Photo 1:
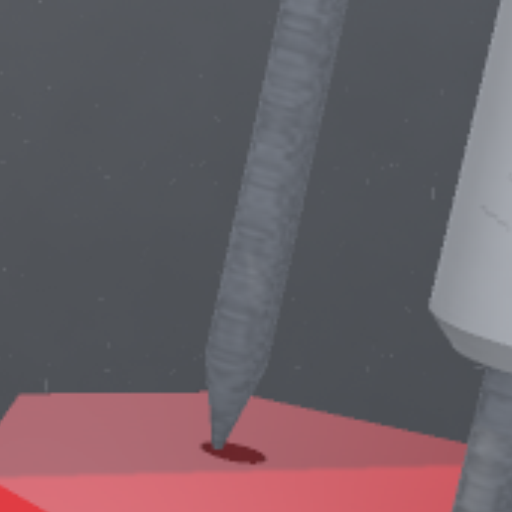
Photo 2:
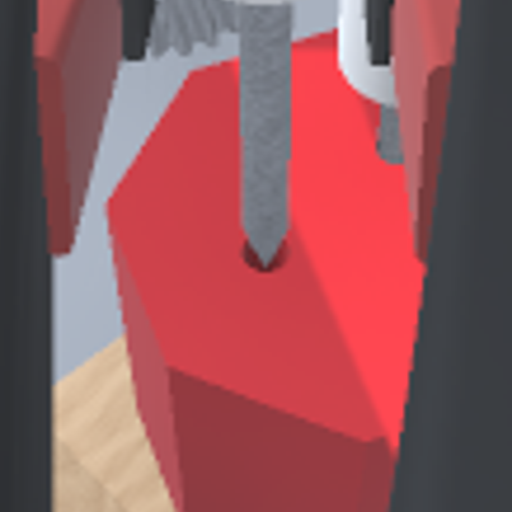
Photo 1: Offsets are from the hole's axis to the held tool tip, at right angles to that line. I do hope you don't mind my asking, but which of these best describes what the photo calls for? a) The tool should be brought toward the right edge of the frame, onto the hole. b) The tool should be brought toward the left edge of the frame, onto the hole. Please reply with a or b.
a

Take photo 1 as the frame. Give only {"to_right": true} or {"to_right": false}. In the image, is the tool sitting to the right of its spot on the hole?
{"to_right": false}
